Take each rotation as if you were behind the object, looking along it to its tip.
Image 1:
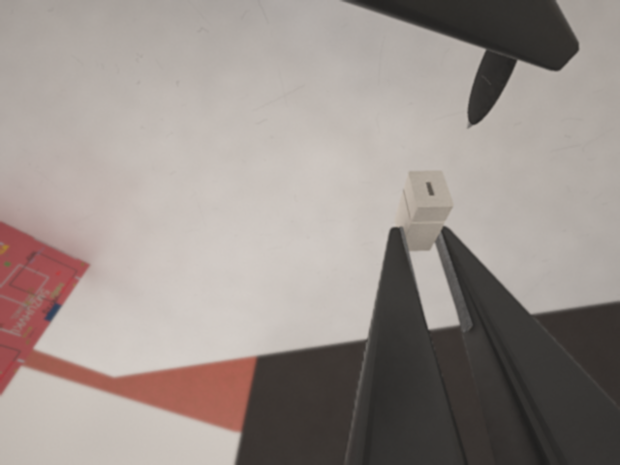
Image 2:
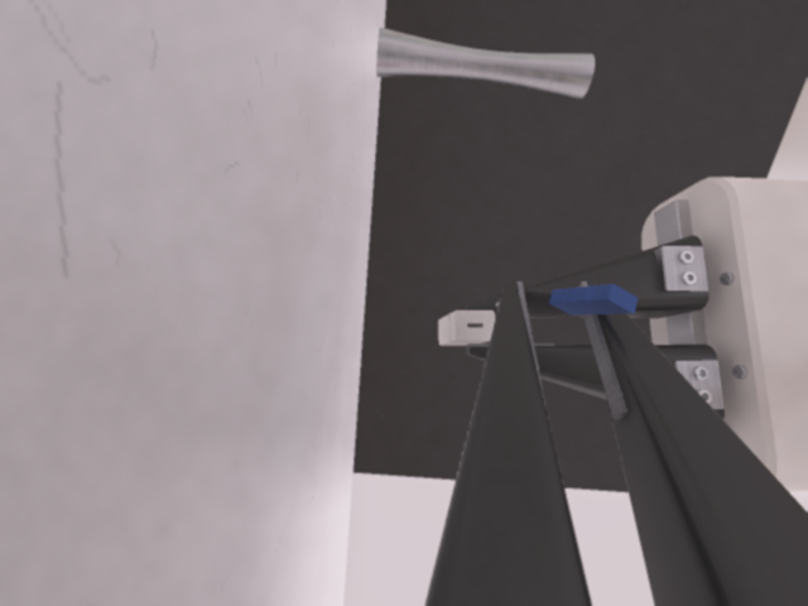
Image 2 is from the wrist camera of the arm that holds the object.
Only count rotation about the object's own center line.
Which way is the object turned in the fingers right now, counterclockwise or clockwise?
Clockwise
